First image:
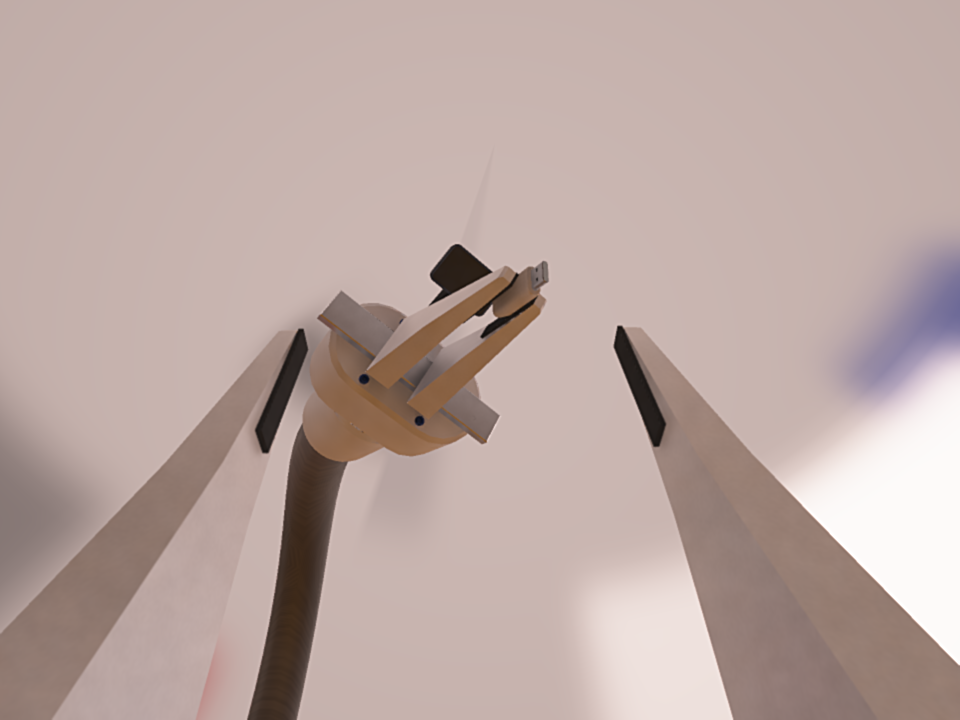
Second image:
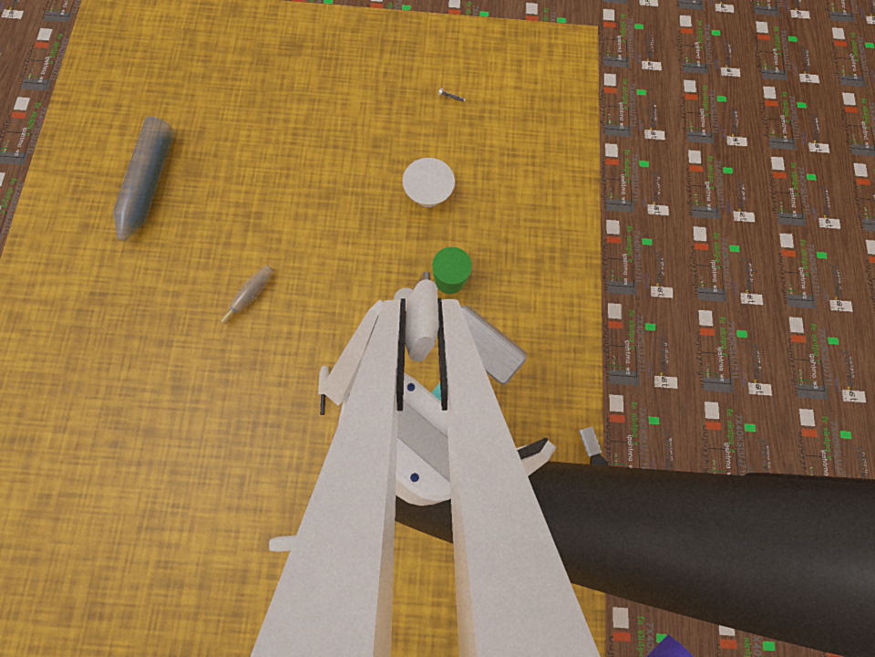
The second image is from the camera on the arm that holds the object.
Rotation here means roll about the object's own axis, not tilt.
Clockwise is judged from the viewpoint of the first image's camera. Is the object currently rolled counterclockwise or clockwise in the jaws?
counterclockwise

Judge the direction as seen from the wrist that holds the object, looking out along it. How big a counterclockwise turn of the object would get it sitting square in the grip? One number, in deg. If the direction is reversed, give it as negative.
+30

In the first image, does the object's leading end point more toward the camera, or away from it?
toward
